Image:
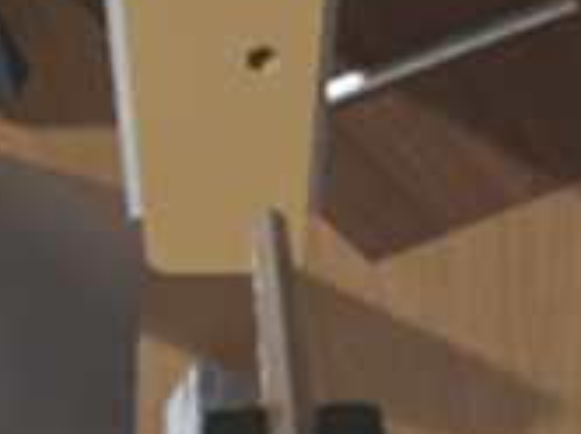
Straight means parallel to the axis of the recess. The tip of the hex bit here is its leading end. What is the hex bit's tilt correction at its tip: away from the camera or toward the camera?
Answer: The tip needs 28° toward the camera.

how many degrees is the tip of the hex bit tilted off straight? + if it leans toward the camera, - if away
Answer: -28°

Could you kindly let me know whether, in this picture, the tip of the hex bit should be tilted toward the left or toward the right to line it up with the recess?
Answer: The tip should be tilted toward the right.
